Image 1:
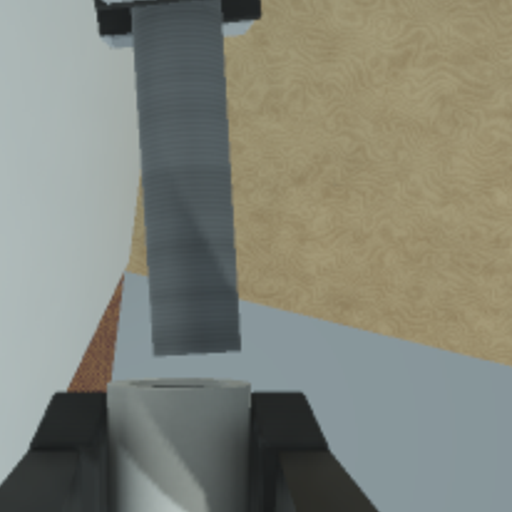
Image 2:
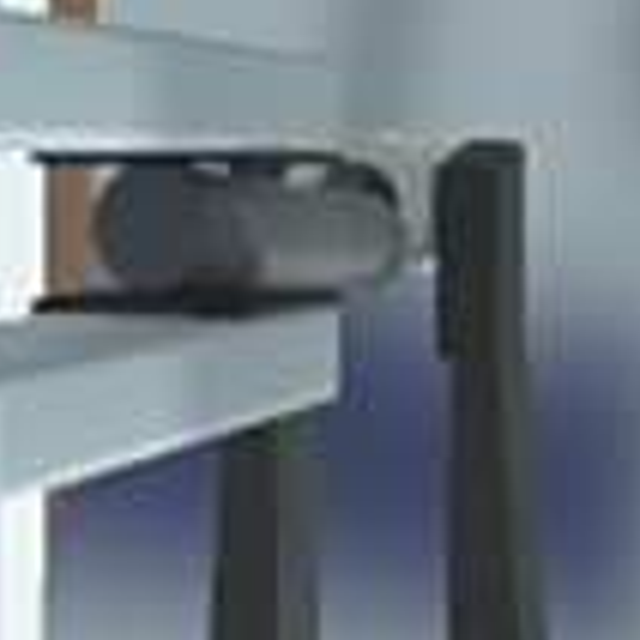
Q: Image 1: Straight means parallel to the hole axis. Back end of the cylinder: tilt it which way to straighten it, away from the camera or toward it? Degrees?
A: Toward the camera, 4°

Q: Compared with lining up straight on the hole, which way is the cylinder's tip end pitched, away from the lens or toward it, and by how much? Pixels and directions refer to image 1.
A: Toward the lens, 4°

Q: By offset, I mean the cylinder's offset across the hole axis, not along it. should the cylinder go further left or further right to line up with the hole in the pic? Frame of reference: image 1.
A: further left

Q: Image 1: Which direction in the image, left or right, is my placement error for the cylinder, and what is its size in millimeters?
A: Right, 2.3 mm

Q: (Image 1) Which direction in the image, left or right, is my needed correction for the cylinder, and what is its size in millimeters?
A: Left, 2.3 mm

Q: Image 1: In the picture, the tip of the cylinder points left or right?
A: right

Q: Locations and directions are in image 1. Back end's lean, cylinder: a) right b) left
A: b

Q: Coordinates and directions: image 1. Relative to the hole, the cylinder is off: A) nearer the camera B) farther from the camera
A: A

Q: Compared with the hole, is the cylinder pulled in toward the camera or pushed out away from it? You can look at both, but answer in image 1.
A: Pulled in
